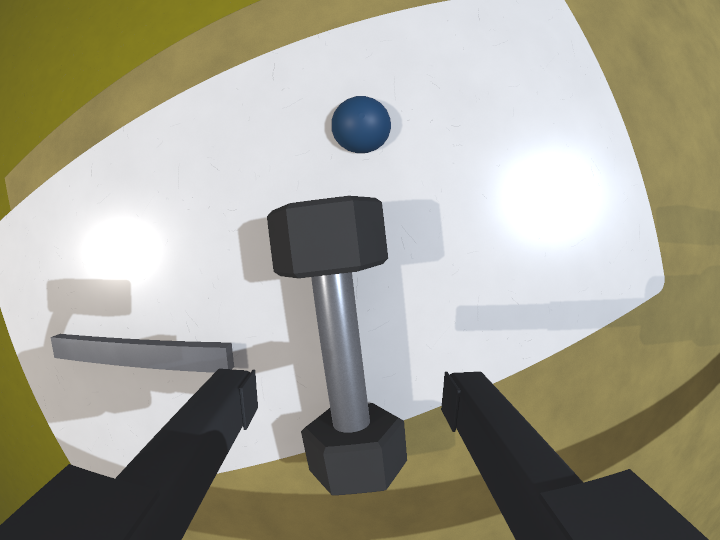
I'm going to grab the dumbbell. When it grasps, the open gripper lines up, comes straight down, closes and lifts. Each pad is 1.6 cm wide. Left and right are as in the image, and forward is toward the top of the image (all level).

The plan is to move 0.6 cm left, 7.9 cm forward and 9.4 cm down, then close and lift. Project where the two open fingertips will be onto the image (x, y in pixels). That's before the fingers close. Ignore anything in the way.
(283, 195) and (398, 196)

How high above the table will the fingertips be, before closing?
2.7 cm

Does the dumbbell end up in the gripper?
No.

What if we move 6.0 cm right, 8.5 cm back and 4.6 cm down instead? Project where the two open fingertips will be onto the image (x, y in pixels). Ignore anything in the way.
(398, 488) and (509, 477)

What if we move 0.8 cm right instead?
(277, 389) and (462, 389)

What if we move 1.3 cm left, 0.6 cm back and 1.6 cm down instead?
(237, 385) and (402, 389)

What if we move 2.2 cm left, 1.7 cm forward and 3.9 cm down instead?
(229, 319) and (375, 322)
